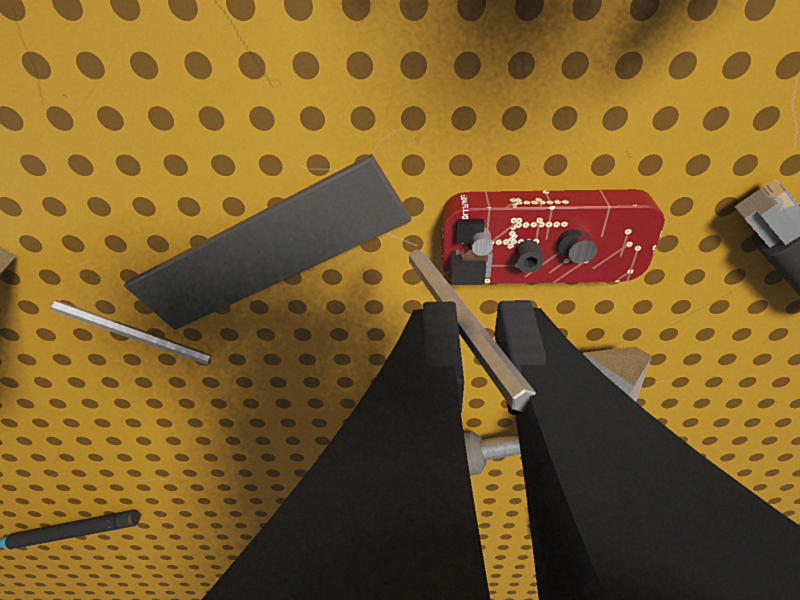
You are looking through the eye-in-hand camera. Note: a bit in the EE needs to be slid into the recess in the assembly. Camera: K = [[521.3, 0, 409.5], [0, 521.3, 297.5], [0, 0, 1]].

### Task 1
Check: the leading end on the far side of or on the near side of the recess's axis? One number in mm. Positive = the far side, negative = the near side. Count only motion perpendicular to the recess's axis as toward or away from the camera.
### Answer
-25
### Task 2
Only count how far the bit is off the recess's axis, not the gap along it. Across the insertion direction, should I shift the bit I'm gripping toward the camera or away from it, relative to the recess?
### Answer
I should shift it away from the camera.
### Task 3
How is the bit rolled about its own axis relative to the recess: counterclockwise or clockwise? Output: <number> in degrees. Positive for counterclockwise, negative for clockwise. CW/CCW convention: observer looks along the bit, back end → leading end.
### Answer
0
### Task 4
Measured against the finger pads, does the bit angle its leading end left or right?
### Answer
left
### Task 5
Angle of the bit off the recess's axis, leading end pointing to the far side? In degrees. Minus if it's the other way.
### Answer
+9
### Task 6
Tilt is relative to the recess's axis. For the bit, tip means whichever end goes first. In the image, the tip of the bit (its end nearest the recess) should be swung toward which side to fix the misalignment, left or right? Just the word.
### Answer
right
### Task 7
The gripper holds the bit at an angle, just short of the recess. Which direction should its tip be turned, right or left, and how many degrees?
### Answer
Right, 18 degrees
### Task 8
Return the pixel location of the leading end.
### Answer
(416, 257)
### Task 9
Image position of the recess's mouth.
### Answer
(530, 262)
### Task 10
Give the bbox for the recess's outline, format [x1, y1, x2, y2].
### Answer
[523, 256, 537, 268]
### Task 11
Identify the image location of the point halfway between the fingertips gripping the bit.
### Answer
(475, 317)
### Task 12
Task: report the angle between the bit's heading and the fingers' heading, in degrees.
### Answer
21
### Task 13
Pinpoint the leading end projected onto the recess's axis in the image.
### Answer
(546, 316)
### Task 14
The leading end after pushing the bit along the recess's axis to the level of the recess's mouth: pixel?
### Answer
(415, 205)
